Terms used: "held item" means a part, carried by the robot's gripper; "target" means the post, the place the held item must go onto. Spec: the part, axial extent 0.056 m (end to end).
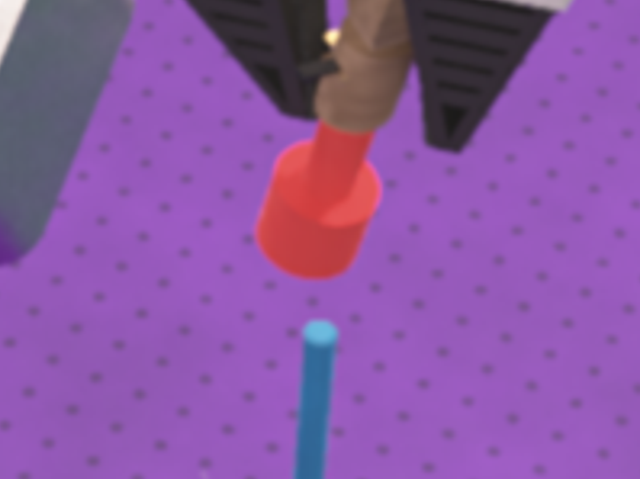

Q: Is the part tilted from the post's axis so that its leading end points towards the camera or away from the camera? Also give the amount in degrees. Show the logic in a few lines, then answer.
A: If it were straight, the part would be seen about 44° from end-on
It's seen about 41° from end-on
Its top leans 44 - 41 = 3° towards the camera, so its leading end points away from the camera
Final answer: Away, 3°

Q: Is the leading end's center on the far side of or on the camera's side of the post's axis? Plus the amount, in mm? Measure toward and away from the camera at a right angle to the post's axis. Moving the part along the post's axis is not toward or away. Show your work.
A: Leading end at (306, 240), post at (320, 330)
Gap along the axis ≈ 20.0 mm
Pushed straight on, it lands at (299, 331)
Its miss has a component of 2.0 px towards the camera
Scale that way ≈ 4.79 px/mm
Offset = 2.0 / 4.79 = 0.4 mm
Final answer: Camera's side, 0.4 mm

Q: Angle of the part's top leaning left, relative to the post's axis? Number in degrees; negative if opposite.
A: -10

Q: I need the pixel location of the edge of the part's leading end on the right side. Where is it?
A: (357, 250)

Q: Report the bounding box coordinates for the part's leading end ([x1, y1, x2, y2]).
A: [255, 199, 357, 281]

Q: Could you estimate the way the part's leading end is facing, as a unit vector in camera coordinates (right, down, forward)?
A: [-0.23, 0.56, 0.79]

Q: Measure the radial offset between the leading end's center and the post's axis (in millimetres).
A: 3.2 mm

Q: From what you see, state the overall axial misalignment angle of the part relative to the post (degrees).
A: 11°
